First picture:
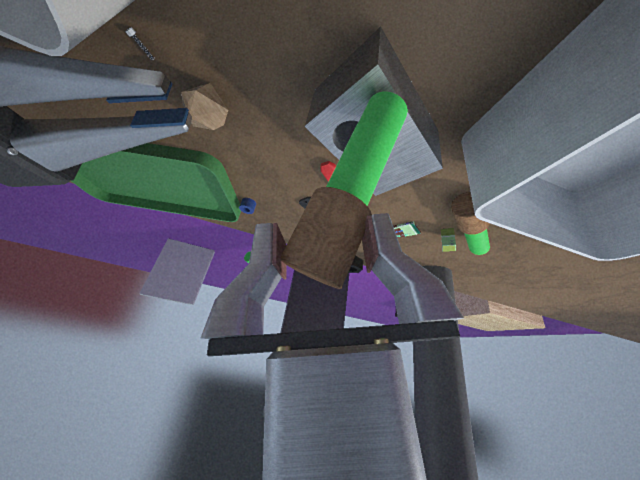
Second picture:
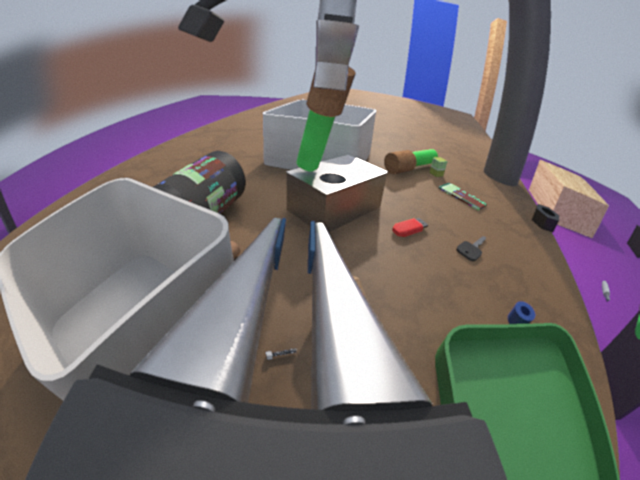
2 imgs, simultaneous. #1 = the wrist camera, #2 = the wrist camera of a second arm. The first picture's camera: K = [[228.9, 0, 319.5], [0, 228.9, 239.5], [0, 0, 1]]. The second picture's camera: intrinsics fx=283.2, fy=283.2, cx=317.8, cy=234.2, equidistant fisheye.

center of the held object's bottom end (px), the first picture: (386,110)
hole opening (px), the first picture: (351,138)
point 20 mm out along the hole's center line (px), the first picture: (348,159)
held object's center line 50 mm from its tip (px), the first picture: (353,181)
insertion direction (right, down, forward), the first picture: [0.15, -0.88, 0.45]
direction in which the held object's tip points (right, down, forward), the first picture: [0.42, -0.88, 0.24]
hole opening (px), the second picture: (333,178)
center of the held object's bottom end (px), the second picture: (307,163)
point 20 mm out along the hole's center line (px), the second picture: (334,158)
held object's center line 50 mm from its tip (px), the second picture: (320,121)
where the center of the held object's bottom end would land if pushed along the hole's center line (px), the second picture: (307,169)
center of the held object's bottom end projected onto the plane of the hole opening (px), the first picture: (387,104)

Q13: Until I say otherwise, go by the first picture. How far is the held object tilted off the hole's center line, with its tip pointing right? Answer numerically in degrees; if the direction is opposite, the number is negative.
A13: +17

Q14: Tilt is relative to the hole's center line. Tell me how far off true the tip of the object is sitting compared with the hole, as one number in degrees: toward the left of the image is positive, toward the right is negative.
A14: -17°

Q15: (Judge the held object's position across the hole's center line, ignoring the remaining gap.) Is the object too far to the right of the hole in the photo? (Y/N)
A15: Y

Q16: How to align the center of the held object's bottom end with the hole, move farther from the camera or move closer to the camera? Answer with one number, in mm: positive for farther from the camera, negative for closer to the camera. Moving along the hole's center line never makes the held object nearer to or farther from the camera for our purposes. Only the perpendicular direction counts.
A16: +23.4

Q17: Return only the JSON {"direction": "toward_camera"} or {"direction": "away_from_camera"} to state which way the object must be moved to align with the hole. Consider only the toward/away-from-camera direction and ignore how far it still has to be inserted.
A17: {"direction": "away_from_camera"}

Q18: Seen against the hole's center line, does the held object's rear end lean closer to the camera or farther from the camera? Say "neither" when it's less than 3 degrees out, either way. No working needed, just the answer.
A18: farther

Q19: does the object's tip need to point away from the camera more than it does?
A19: yes
